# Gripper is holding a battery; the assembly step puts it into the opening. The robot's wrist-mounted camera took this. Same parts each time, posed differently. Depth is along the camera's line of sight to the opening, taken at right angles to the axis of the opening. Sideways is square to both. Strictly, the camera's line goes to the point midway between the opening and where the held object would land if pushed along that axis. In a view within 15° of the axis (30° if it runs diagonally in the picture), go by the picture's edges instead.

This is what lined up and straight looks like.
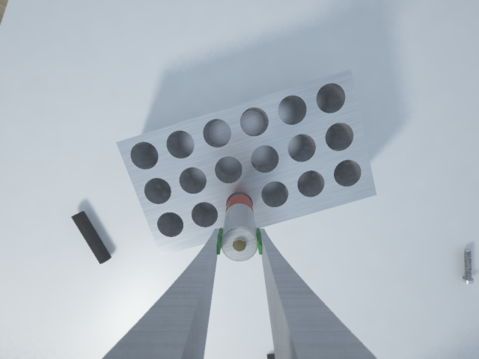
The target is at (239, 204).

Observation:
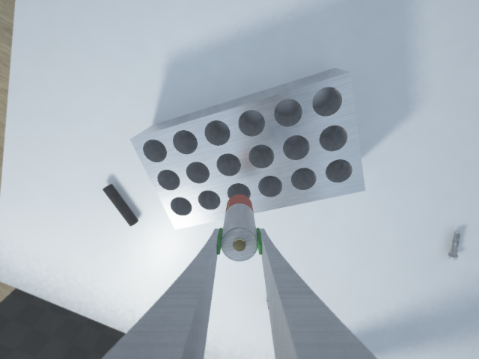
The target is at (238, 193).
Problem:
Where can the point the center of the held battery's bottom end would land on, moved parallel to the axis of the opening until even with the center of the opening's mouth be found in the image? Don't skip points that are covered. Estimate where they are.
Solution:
(243, 186)

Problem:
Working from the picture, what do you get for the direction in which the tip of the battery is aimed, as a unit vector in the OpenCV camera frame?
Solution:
[0.00, -0.20, 0.98]

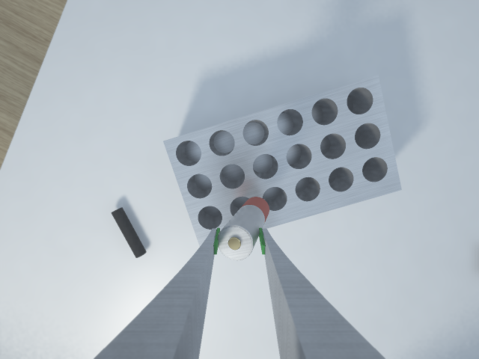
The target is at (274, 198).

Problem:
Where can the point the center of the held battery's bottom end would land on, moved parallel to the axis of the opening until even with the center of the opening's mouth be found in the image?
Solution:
(254, 201)

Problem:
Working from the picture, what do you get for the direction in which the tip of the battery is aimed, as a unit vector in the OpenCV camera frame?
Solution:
[0.24, -0.16, 0.96]

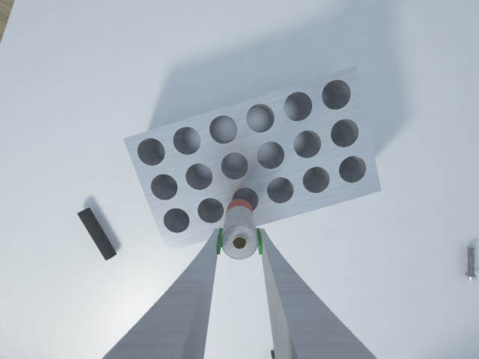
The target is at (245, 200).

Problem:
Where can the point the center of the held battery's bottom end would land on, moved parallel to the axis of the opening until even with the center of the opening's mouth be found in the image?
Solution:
(239, 208)

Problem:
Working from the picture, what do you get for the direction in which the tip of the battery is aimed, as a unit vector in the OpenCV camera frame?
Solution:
[0.00, -0.12, 0.99]
